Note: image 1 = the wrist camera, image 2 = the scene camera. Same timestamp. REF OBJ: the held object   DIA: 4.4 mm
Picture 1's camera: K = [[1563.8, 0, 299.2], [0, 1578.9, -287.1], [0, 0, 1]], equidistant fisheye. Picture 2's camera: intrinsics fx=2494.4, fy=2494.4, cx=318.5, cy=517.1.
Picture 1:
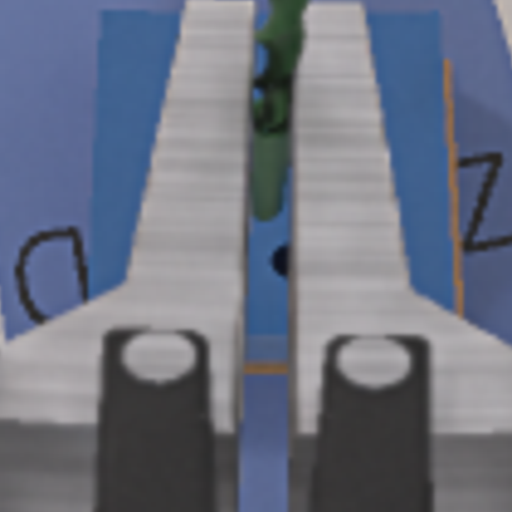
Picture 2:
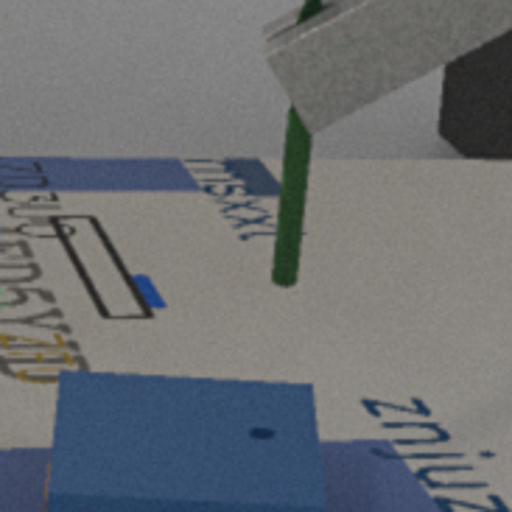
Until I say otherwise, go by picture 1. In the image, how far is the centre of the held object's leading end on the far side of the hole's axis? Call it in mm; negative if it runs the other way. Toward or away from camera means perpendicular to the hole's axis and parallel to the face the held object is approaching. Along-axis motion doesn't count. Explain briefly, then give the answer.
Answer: Picture 1: leading end at (264, 203), hole at (288, 261)
Picture 2: leading end at (283, 283), hole at (262, 433)
Let g be the gap along the axis, d the offset away from picture 1's camera, and s the offset to the right in picture 1
s ≈ -3.2 mm
In picture 1 it looks 6.3 mm out along the axis: 0.26 g + 0.96 d + 0.03 s = 6.3
In picture 2 it looks 25.0 mm out along the axis: 0.9 g - 0.01 d + 0.44 s = 25.0
Solving: g = 29.3 mm, d = -1.3 mm
So: -1.3
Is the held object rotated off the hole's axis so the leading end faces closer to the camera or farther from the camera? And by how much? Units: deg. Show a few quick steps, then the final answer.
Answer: Leading end at (264, 203)
50 mm back along its center line: (279, 33)
If it were straight, that would be at (266, 23)
The difference has a component of 9.4 px closer to the camera
At about 11.06 px/mm, that's 9.4 / 11.06 = 0.8 mm
Its rear end leans asin(0.8 / 50) = 1° that way, so its leading end points farther from the camera
So: 1° farther
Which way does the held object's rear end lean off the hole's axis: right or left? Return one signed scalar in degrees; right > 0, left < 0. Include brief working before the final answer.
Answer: Leading end at (264, 203)
50 mm back along its center line: (279, 33)
If it were straight, that would be at (266, 23)
The difference has a component of 14.1 px right
At about 12.05 px/mm, that's 14.1 / 12.05 = 1.2 mm
Its rear end leans asin(1.2 / 50) = 1° that way, so its leading end points left
So: 1
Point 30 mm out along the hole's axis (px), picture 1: (293, 190)
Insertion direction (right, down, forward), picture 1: [-0.02, 0.58, 0.82]
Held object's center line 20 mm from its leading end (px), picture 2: (295, 168)
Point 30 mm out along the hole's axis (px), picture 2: (275, 272)
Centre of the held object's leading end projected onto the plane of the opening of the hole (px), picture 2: (270, 442)
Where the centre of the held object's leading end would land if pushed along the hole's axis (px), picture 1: (263, 270)
